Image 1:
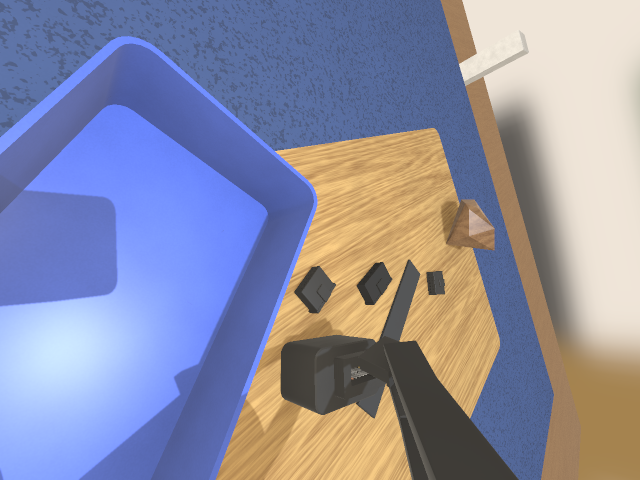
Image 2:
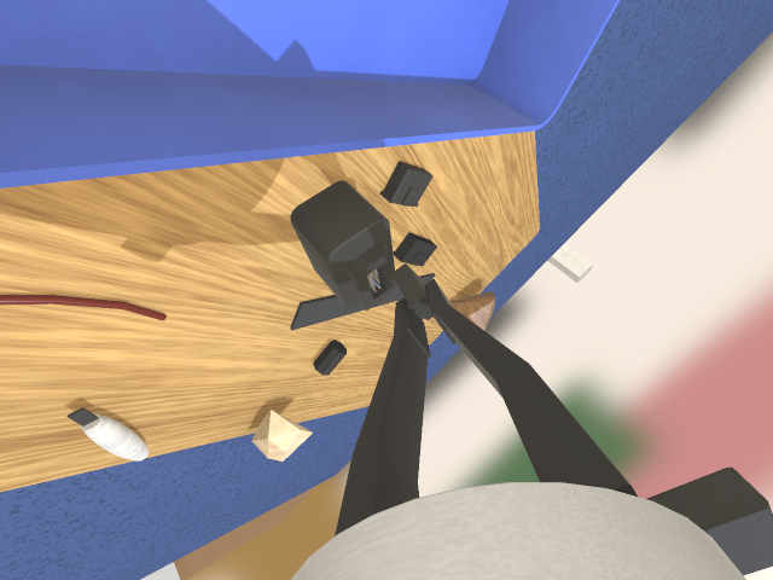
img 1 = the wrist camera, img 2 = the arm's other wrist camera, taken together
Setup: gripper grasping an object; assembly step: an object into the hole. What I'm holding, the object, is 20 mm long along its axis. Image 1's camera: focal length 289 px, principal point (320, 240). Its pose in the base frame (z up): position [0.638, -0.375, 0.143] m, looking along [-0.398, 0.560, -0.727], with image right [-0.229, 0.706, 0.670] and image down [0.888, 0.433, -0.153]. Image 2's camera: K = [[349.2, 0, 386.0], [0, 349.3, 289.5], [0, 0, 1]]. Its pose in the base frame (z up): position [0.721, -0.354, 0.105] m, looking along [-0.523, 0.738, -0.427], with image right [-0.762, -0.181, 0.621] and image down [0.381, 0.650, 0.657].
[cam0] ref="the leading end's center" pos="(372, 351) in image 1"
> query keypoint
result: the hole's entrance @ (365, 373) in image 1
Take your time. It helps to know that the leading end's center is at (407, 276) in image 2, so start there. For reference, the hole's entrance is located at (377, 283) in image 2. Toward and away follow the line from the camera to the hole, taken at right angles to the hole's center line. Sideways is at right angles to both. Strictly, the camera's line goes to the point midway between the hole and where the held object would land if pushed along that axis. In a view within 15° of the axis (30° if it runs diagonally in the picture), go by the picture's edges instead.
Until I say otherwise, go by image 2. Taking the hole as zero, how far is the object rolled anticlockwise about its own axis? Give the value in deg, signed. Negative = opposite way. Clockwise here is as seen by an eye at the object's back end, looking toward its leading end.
22

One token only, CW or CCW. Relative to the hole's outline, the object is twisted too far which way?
CCW

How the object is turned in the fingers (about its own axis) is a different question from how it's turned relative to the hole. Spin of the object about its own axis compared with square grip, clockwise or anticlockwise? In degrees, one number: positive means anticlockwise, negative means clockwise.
-1

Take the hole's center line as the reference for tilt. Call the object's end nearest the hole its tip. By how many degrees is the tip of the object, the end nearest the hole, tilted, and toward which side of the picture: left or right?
13° to the right

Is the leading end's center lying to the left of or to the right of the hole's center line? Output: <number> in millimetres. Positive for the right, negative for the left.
13

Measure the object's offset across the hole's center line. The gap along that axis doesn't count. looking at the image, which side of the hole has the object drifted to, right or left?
right
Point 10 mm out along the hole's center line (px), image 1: (379, 376)
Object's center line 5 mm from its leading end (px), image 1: (380, 355)
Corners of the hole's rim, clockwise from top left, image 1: (350, 368), (377, 361), (378, 377), (351, 386)
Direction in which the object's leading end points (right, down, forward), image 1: [-0.66, -0.08, 0.75]
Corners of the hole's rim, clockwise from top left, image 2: (367, 275), (382, 264), (387, 290), (373, 300)
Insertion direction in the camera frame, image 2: [-0.62, -0.66, 0.43]
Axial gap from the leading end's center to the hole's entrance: 7 mm
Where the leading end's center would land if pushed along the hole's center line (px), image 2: (397, 267)
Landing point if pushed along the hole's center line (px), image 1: (362, 350)

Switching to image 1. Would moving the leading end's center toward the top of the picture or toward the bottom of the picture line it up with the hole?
Down

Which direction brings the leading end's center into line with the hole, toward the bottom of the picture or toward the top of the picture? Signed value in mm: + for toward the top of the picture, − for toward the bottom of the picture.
-12
